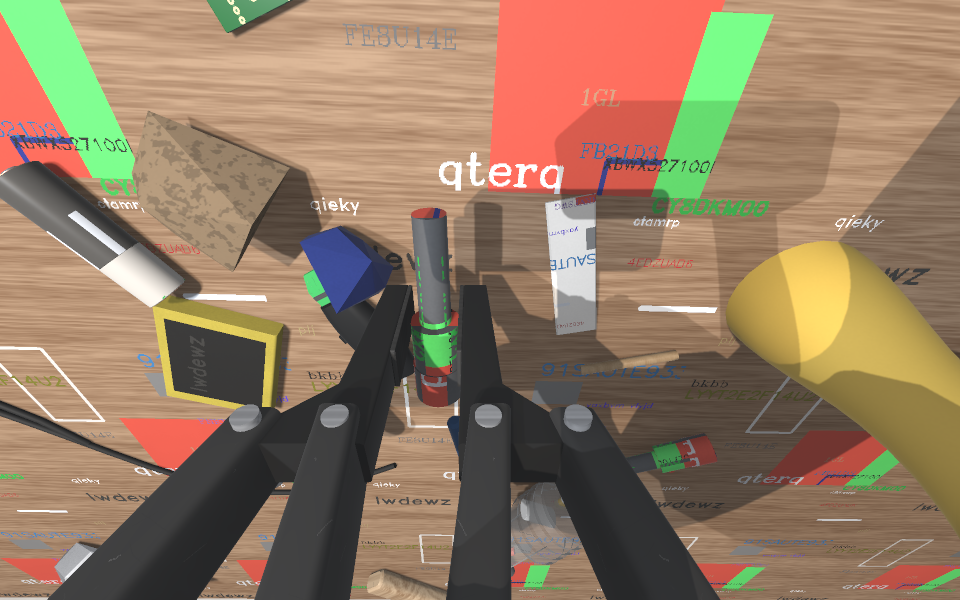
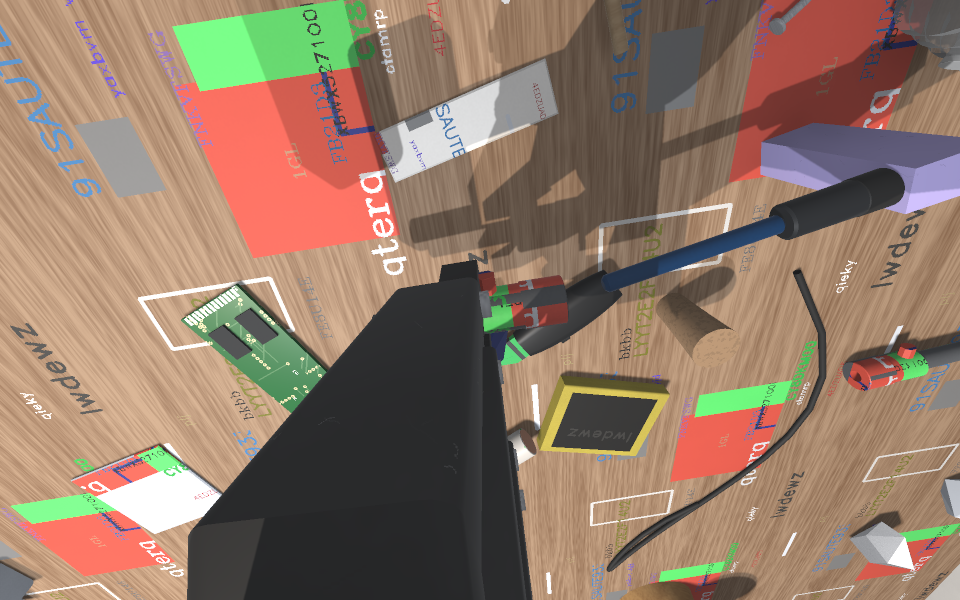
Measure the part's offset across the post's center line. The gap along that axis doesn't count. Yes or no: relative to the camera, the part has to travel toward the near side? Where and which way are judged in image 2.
Yes
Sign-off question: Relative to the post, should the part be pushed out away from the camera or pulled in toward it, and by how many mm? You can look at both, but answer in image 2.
In toward the camera, 4 mm
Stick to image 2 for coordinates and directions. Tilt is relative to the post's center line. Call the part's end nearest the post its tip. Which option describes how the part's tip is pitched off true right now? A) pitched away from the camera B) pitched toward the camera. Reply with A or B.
A
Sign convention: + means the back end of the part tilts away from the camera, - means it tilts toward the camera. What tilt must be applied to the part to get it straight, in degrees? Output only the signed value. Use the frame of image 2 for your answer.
+2
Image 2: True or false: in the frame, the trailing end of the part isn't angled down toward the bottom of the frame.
True
